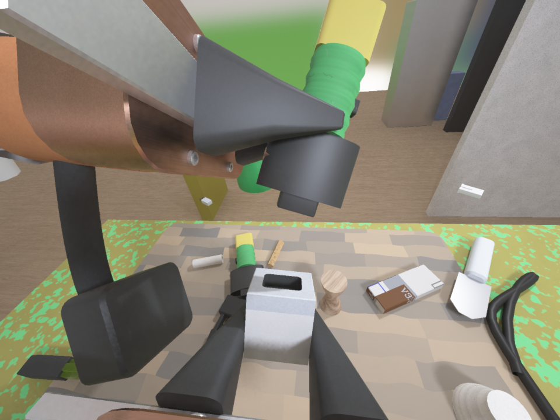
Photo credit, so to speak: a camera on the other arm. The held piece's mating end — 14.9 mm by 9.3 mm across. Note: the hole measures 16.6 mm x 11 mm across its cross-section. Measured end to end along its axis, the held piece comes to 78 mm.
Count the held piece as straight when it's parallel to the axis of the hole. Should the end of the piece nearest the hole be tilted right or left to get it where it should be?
right
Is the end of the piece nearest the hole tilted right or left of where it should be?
left
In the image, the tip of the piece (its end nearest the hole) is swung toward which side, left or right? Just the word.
left
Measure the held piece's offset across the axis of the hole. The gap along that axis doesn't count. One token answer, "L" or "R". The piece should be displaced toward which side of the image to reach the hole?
L
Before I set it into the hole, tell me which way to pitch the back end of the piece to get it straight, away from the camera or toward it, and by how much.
Toward the camera by 8°
